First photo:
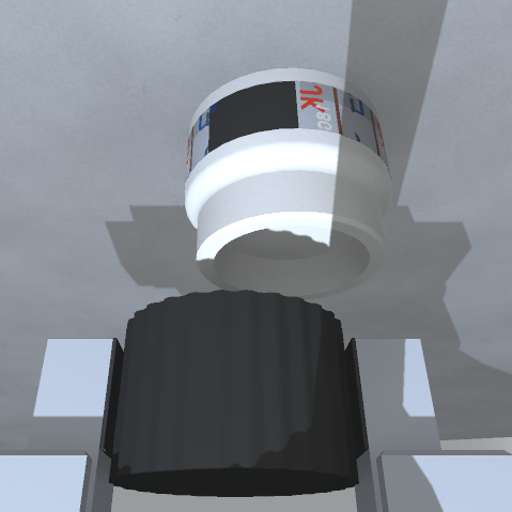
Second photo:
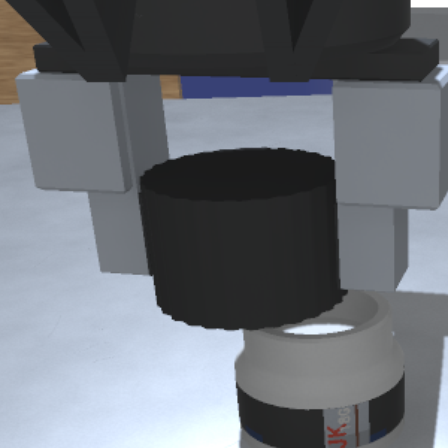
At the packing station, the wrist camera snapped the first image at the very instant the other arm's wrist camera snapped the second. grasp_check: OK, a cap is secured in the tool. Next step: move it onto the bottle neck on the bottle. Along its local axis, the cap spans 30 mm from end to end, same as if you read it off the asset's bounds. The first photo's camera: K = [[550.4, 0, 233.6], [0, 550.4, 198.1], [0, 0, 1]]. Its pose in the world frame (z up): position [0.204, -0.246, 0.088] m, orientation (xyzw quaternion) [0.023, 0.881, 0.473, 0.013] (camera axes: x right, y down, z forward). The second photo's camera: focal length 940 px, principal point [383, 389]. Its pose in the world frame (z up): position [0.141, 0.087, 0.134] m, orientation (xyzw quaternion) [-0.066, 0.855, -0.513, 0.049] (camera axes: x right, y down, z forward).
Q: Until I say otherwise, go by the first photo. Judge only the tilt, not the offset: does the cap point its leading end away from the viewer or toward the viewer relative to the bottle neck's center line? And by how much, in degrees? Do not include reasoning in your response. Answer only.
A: Toward, 0.1°
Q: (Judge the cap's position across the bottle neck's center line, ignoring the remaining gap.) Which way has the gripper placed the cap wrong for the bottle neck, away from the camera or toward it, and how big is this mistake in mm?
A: Away from the camera, 14 mm.
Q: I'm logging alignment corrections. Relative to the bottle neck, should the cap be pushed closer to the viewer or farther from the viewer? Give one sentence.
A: It should be pushed closer to the viewer.
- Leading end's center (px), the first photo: [234, 333]
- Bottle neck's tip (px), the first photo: [290, 265]
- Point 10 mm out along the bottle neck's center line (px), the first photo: [293, 309]
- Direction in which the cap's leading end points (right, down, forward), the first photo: [0.00, -0.83, 0.55]
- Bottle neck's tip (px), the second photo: [316, 308]
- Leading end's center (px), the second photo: [253, 291]
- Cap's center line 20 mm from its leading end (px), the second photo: [246, 214]
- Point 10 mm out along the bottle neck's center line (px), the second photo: [315, 273]
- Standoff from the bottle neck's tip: 10 mm
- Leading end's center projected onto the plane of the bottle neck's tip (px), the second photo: [256, 327]
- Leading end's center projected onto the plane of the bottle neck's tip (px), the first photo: [234, 292]
